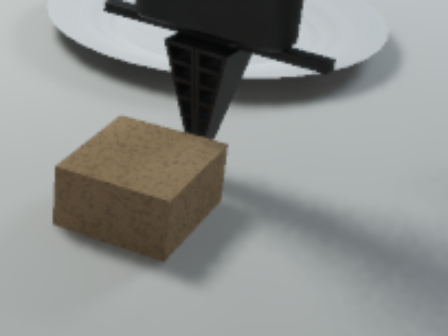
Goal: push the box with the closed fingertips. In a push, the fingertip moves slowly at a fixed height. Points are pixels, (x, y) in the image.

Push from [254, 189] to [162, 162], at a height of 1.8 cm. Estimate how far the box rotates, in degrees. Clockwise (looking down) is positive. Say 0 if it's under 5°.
-31

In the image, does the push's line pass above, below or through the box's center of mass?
Above it

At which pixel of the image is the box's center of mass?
[140, 184]

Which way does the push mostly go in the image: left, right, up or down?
left
